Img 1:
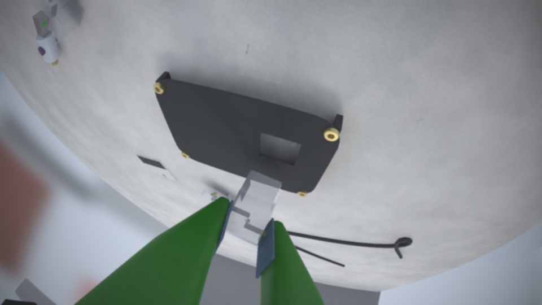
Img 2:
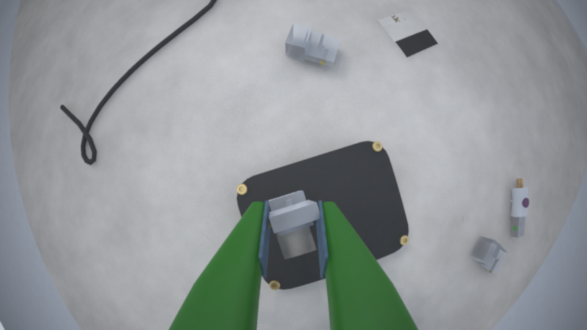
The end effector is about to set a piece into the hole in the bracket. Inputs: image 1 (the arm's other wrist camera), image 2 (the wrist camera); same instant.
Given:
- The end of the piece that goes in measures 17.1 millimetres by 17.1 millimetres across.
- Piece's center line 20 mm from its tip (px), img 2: [292, 214]
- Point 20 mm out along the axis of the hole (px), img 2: [296, 249]
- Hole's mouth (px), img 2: [295, 240]
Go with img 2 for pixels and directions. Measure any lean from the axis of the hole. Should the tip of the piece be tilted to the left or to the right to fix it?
The tip should be tilted to the right.
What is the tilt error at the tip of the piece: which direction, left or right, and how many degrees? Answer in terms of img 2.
Left, 5°
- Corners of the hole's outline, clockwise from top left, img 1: [260, 132], [301, 144], [294, 166], [258, 155]
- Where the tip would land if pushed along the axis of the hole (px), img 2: [289, 209]
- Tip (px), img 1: [265, 183]
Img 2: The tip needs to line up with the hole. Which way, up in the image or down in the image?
Down
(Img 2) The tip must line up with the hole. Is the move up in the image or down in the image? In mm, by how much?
18.0 mm down
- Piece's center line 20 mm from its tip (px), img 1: [249, 215]
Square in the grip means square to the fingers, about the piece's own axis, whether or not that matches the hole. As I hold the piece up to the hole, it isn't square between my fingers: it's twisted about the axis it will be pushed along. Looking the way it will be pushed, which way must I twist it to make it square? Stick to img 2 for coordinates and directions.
Clockwise
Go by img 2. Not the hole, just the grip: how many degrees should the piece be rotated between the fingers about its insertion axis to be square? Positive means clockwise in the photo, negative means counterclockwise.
17°
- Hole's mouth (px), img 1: [278, 150]
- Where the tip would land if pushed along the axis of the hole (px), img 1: [271, 167]
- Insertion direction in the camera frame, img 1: [0.30, -0.79, 0.54]
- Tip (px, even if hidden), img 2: [289, 211]
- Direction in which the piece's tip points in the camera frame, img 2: [-0.10, 0.11, 0.99]
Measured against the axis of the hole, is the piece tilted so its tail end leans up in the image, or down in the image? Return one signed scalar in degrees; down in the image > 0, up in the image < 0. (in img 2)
-1
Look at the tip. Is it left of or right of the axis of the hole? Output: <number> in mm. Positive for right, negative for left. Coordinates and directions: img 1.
-0.4
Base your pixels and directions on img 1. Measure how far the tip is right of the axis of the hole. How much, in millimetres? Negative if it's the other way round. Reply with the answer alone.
-0.4
